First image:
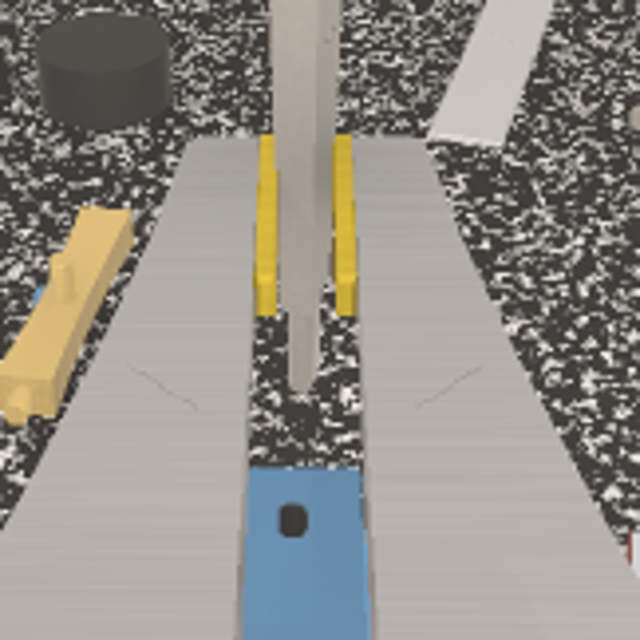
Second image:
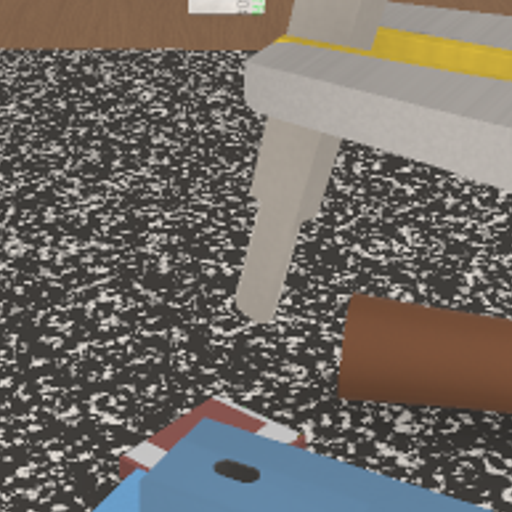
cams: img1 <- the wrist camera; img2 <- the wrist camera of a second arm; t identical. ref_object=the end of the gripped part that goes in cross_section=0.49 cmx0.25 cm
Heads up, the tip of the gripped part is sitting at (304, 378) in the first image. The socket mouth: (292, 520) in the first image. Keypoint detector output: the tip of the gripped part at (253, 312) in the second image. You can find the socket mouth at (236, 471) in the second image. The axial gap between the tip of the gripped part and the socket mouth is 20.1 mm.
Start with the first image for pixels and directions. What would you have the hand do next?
Tilt the gripped part's top 12 degrees farther from the camera, pivoting on its lower end. Roll it 17 degrees counterclockwise, as seen from its top. Shift the gripped part 1 mm left and 1 mm farther from the camera. Then slide it straight in.
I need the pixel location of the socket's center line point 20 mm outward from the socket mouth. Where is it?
(291, 375)
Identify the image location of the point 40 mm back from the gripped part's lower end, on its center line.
(306, 79)
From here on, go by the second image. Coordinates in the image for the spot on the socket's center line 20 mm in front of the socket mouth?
(242, 317)
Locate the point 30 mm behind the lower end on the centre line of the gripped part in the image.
(327, 47)
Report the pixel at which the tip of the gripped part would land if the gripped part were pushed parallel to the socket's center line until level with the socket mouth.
(246, 466)
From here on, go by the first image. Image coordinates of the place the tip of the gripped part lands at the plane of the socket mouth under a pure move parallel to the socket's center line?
(304, 523)
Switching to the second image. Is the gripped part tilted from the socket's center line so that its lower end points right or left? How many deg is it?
left, 11 degrees
